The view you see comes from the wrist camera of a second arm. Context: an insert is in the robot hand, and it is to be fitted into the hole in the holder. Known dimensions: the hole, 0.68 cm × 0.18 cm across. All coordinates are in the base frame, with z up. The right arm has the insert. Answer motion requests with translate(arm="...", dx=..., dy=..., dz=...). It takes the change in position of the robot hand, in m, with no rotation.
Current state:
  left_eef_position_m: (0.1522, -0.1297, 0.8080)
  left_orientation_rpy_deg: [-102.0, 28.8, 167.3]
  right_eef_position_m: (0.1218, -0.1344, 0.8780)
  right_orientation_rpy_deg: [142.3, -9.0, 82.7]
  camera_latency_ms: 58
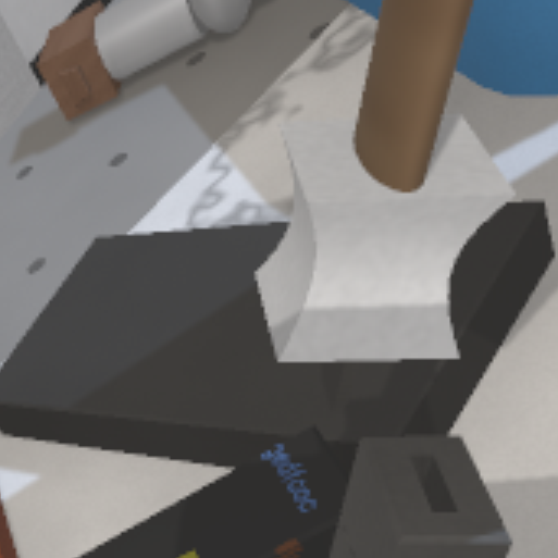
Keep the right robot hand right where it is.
translate(arm="right", dx=0.0000, dy=0.0000, dz=0.0000)
